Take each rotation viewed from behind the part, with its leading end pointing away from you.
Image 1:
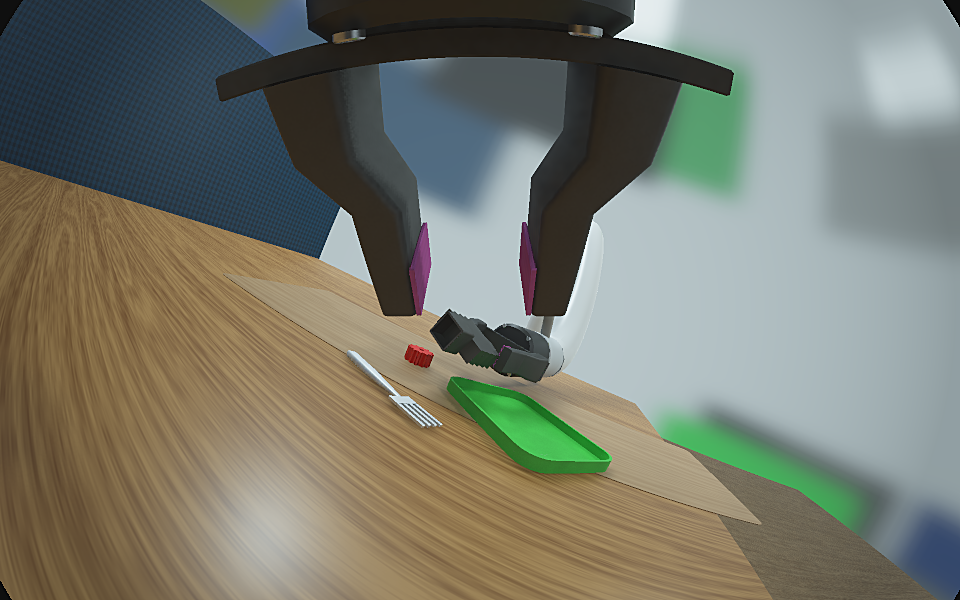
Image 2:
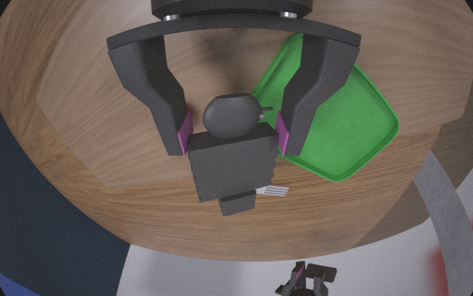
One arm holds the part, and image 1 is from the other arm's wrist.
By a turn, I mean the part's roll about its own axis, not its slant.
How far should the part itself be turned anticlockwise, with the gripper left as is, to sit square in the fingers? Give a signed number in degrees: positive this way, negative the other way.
-18

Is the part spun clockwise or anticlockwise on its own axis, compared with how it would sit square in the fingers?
anticlockwise

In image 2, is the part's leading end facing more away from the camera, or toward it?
away
